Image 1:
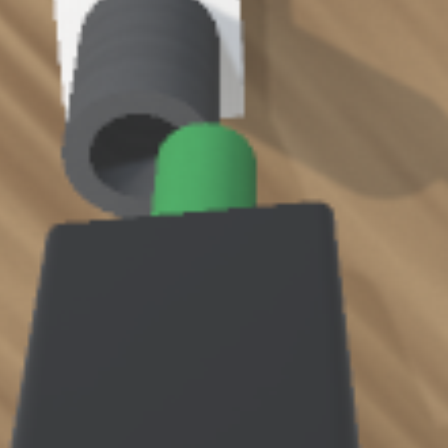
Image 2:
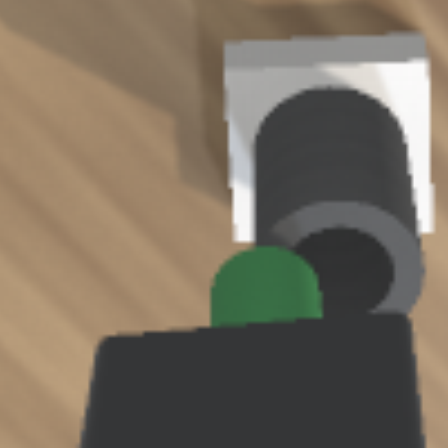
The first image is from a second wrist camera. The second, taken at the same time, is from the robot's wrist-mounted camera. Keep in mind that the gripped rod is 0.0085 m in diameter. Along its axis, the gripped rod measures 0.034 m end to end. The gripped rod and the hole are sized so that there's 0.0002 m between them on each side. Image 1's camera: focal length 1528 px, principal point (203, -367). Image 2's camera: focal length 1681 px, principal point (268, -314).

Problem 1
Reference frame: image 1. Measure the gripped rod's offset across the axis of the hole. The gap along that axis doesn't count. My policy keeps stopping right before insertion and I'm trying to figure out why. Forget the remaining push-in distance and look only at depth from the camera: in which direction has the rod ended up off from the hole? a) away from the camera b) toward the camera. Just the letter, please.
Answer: b
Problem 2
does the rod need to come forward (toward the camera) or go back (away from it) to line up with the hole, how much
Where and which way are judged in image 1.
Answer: back, 1 mm
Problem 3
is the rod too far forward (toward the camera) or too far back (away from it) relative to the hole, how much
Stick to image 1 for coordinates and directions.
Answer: too far forward, 1 mm
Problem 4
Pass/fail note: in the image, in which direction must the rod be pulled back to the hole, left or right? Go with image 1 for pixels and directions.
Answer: Left
